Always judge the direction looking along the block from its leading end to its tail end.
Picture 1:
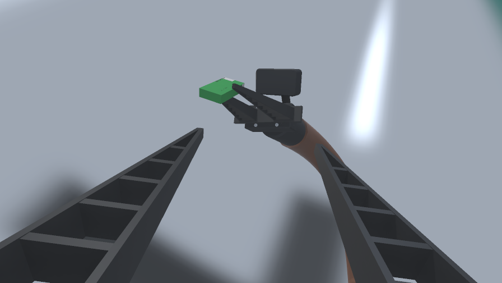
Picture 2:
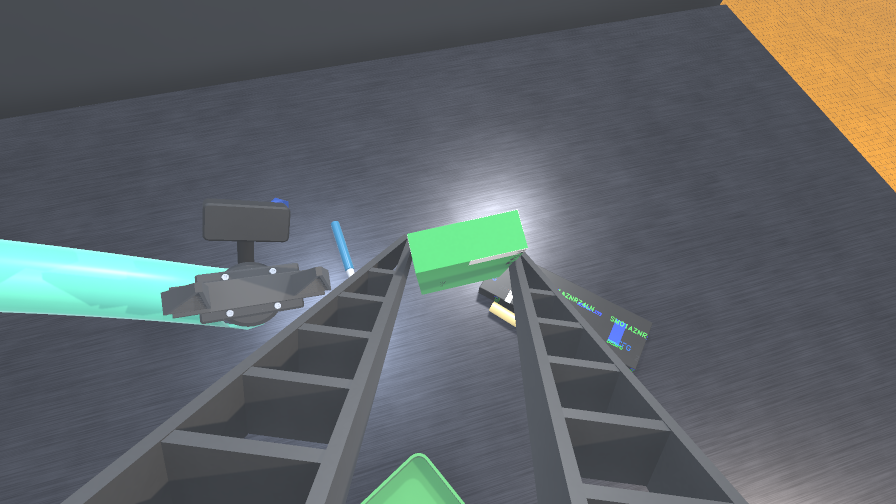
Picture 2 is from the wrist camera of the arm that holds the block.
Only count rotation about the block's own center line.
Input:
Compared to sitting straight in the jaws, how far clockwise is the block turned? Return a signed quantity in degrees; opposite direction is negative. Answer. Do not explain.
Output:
20.6

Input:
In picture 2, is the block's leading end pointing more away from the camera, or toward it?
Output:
away

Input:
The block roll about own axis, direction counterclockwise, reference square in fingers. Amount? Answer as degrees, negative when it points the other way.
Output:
-20.6
